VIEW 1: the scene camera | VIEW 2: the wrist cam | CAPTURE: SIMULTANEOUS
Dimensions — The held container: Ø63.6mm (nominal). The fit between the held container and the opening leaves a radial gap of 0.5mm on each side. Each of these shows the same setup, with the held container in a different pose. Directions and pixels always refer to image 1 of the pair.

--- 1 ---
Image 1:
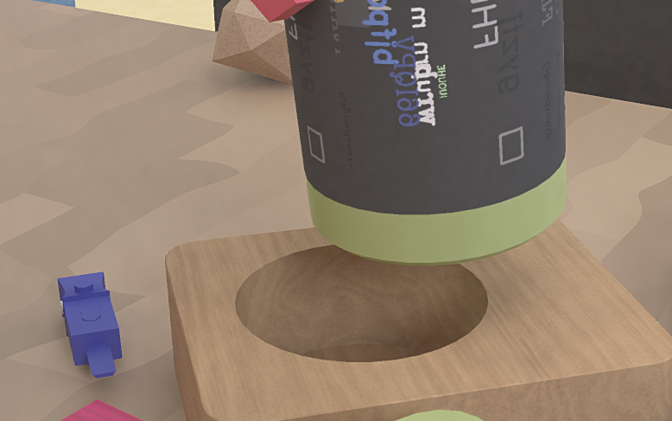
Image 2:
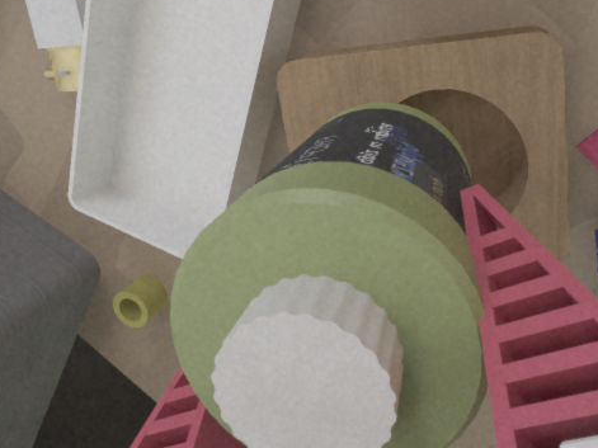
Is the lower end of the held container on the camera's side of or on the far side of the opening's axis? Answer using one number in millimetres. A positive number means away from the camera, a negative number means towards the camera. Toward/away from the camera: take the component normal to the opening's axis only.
3
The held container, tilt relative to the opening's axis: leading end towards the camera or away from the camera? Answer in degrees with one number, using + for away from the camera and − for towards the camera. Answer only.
3
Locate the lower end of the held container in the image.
(438, 206)

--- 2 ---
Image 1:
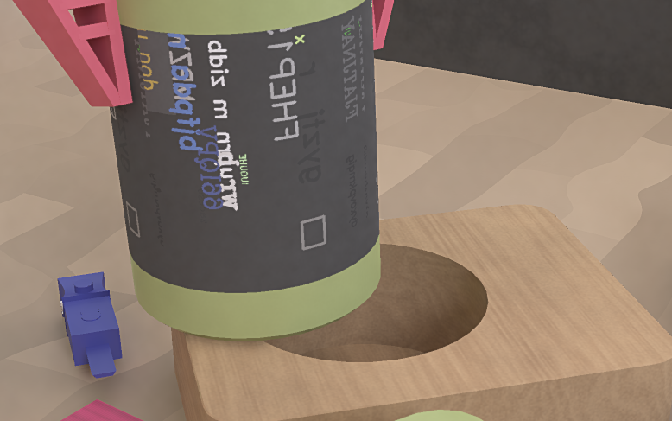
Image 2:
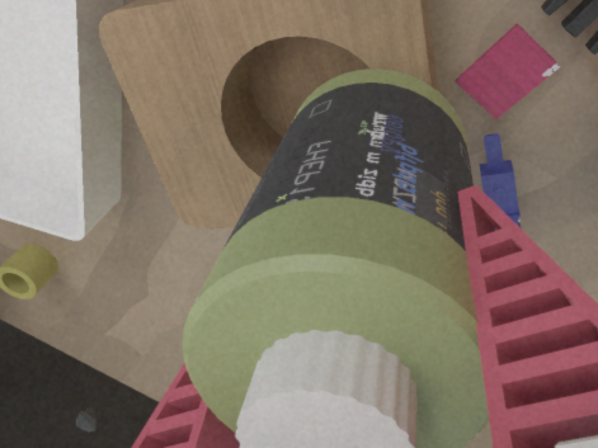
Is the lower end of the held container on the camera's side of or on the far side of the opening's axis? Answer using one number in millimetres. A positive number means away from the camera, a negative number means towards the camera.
8
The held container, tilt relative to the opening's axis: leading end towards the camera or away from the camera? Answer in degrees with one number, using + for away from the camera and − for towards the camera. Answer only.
1
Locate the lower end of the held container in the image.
(259, 281)

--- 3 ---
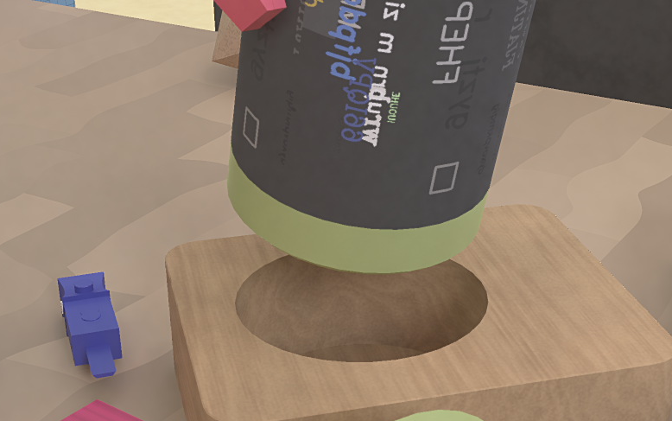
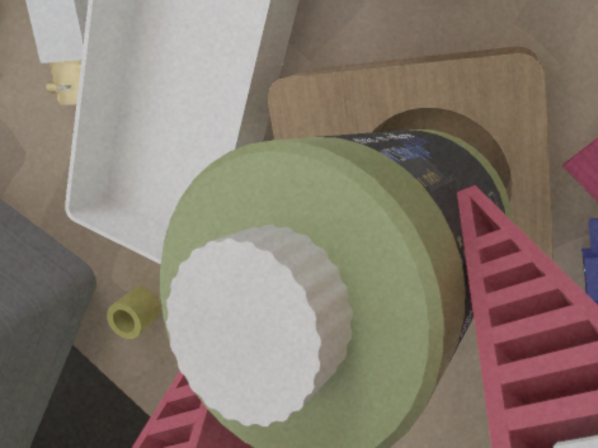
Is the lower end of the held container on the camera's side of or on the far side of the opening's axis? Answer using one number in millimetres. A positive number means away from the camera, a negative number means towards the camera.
3
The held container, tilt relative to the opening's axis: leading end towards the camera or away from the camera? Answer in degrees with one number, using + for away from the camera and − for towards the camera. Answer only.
10
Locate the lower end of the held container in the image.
(354, 201)

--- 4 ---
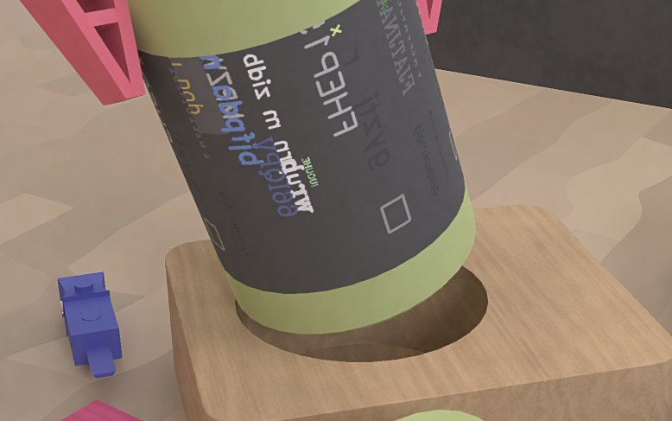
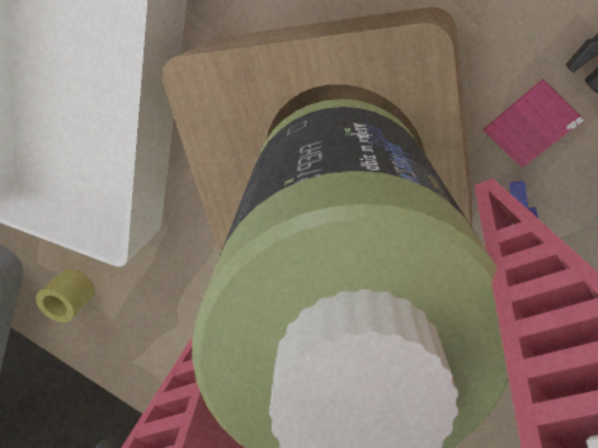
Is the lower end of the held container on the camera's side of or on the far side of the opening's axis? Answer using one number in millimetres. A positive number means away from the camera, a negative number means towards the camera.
2
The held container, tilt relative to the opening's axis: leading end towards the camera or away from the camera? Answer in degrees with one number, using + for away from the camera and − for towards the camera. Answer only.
9
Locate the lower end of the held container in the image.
(355, 257)

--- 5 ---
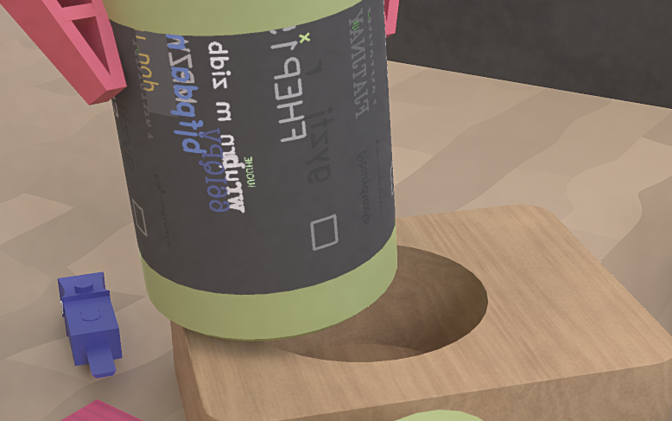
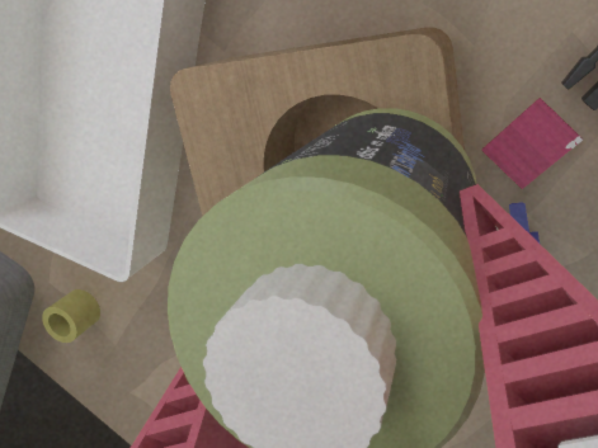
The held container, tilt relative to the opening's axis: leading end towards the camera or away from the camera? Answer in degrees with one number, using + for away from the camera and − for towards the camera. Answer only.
5
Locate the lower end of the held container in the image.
(272, 273)
